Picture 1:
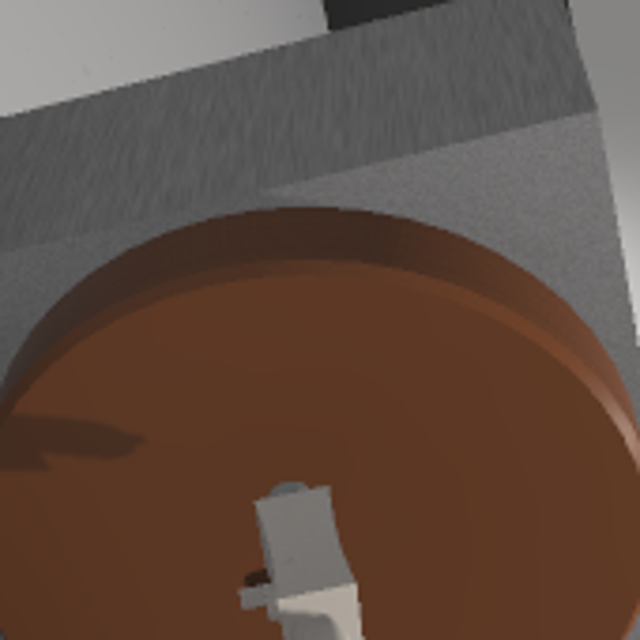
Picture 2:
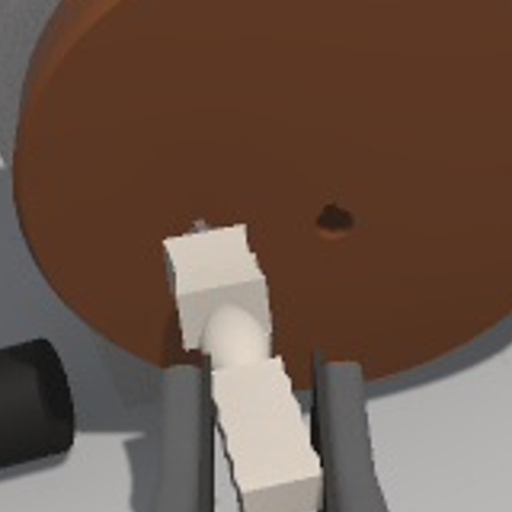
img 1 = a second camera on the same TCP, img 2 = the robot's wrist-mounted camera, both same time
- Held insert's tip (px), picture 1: (289, 497)
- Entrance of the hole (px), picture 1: (265, 586)
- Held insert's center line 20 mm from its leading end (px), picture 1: (319, 619)
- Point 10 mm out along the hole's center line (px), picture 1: (261, 638)
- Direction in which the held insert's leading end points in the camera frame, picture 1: [-0.22, -0.69, 0.70]
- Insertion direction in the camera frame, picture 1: [-0.01, -0.61, 0.79]
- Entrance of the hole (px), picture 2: (334, 224)
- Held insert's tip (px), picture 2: (201, 240)
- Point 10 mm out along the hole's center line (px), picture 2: (342, 266)
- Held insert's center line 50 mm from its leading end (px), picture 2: (266, 446)
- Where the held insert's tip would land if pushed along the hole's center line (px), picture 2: (199, 210)
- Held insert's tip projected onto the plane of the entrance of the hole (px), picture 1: (291, 462)
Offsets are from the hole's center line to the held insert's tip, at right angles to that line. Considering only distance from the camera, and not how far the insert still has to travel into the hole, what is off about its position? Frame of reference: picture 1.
It is too close to the camera
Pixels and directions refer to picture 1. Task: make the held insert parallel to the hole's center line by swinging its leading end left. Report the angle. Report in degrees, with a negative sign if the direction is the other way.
-13
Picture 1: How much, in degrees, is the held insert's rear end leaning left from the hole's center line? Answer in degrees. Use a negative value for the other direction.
-13
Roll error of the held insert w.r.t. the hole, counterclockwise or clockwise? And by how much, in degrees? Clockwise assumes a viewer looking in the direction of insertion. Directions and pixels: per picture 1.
Clockwise, 10 degrees
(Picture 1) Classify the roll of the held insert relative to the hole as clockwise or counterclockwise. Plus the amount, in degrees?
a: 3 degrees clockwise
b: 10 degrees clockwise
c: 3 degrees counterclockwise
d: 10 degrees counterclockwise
b
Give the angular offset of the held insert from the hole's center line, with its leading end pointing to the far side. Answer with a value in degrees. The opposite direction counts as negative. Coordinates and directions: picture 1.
-6
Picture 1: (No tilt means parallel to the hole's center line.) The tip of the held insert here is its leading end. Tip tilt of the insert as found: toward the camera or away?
As found, the tip is tilted 6° toward the camera.
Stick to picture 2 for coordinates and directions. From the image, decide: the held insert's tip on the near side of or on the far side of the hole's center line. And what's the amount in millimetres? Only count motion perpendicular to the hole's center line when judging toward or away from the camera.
Near side, 6.4 mm
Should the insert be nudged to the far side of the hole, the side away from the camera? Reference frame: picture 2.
Yes
